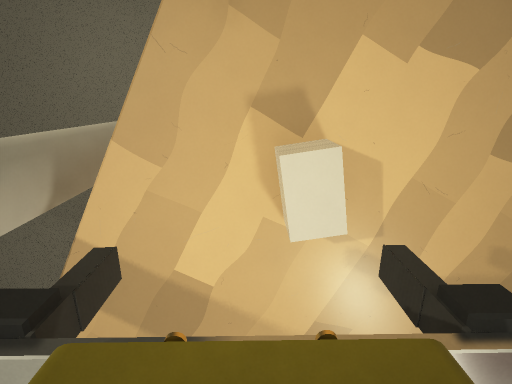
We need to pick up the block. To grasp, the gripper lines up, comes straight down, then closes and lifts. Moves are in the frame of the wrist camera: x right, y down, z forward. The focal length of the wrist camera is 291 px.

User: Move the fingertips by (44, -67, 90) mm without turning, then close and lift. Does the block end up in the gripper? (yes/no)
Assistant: no
